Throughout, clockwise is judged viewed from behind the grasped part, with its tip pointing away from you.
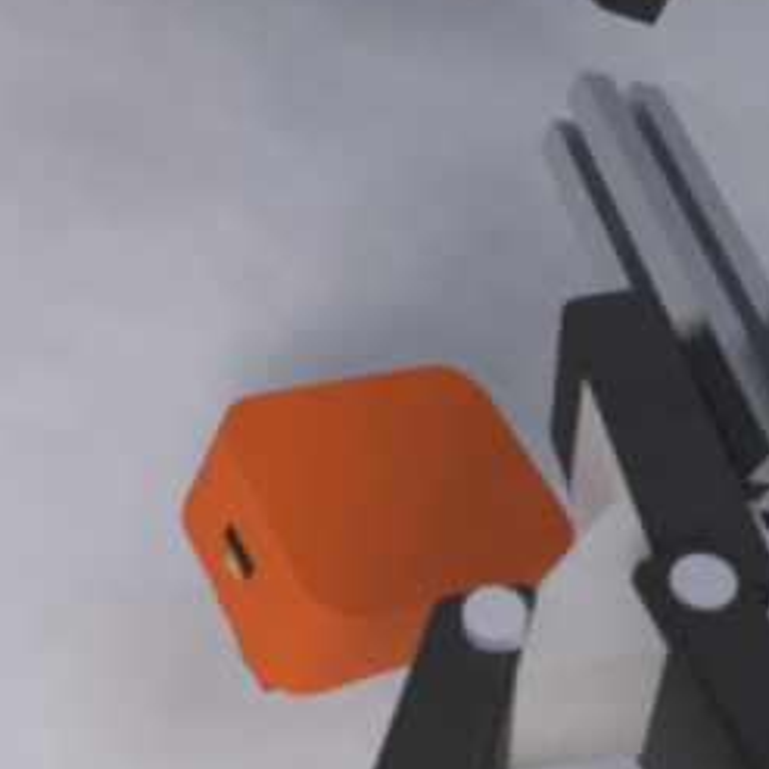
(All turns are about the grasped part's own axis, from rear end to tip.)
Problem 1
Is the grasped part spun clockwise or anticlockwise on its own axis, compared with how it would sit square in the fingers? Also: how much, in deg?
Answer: clockwise, 24 deg
